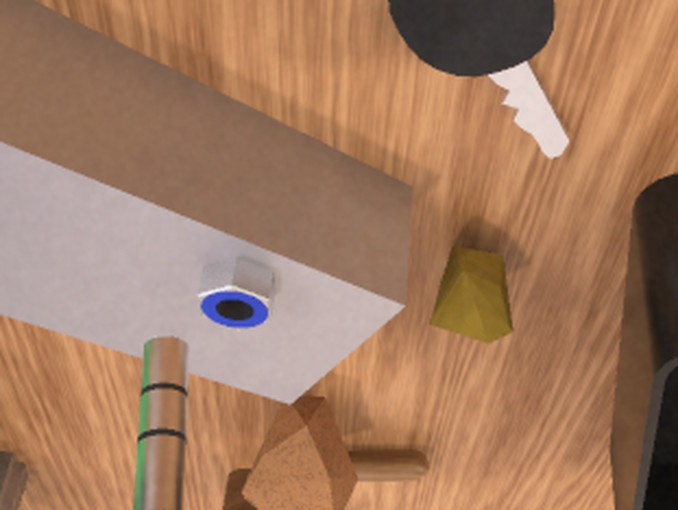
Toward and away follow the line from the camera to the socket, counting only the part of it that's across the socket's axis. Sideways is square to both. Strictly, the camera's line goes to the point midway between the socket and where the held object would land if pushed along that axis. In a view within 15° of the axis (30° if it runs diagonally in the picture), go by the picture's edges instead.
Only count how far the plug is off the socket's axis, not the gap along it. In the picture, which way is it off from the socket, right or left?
left
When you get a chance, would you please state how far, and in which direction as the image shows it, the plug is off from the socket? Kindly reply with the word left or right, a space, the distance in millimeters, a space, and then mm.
left 9 mm
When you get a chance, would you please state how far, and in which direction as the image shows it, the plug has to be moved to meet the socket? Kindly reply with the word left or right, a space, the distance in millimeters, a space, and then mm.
right 9 mm
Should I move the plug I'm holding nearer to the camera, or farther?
I should move it farther.
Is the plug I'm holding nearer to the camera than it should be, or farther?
It's nearer than it should be.
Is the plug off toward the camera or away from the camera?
toward the camera
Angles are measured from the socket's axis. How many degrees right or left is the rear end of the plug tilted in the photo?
7° right.
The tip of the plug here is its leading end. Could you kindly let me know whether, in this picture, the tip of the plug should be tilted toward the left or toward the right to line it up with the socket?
The tip should be tilted toward the right.
